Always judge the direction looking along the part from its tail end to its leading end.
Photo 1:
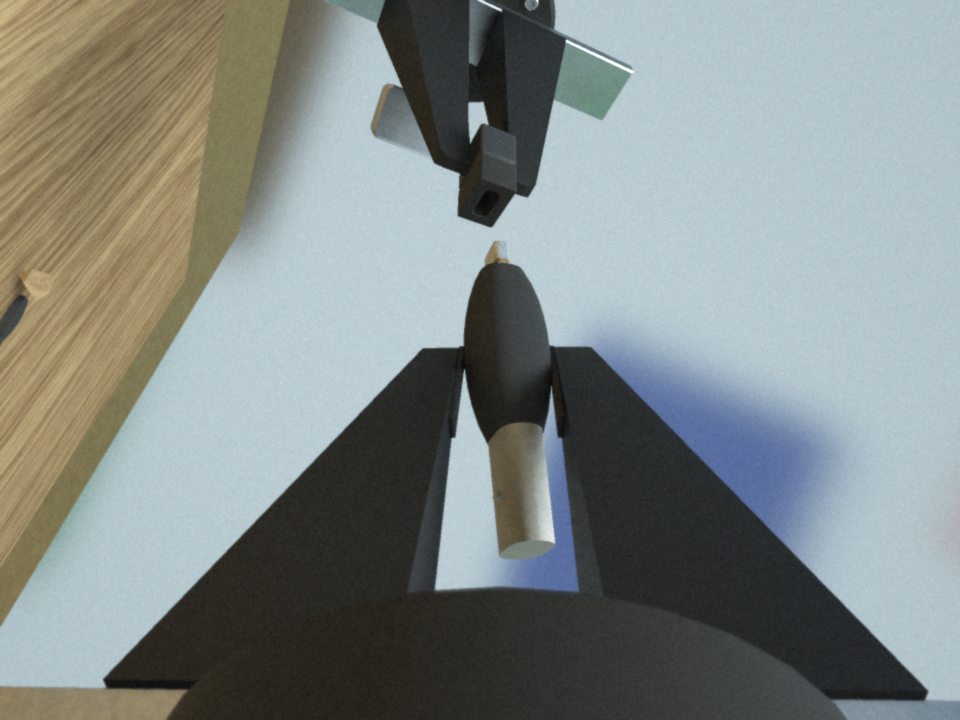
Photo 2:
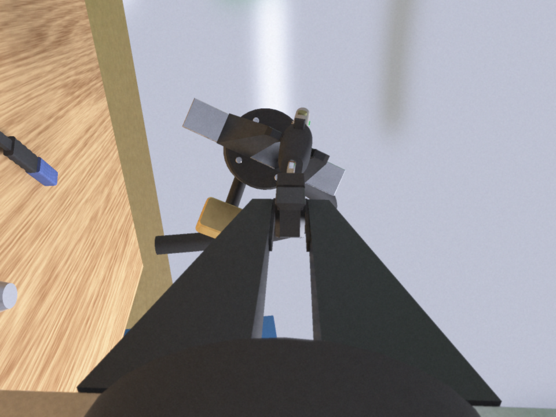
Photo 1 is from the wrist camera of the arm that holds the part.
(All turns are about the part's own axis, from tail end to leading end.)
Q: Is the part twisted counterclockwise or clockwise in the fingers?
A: Clockwise
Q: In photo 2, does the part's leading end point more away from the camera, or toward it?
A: Toward
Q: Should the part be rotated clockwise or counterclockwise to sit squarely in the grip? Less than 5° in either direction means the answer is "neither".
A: Counterclockwise
